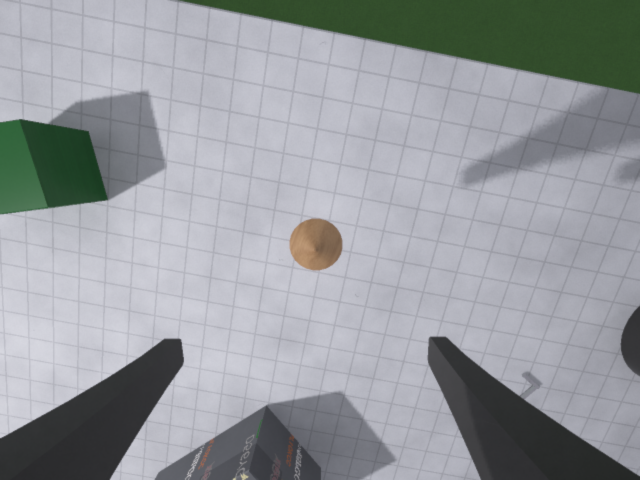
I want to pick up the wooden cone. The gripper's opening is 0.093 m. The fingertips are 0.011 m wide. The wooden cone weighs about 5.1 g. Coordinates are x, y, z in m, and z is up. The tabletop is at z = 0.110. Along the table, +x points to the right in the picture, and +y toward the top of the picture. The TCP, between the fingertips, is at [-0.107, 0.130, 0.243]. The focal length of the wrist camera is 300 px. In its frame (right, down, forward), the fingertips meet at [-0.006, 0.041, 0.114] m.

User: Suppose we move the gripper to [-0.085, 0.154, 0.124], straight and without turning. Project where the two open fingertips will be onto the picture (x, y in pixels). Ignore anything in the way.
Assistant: [283, 230] and [407, 228]

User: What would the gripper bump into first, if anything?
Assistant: Nothing

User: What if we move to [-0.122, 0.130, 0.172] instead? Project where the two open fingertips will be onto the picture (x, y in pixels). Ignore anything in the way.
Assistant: [212, 283] and [364, 281]

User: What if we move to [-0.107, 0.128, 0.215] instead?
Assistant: [210, 319] and [408, 318]

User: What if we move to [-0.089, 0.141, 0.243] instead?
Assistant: [225, 323] and [478, 321]
